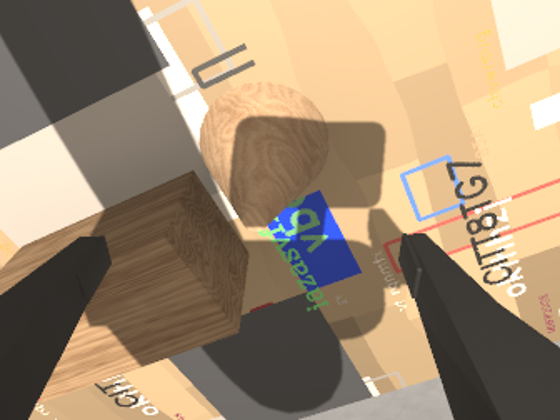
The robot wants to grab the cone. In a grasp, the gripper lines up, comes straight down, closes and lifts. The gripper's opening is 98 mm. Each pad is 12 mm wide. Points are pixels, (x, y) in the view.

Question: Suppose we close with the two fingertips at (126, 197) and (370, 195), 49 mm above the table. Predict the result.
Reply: It's held firmly, and lifts cleanly.
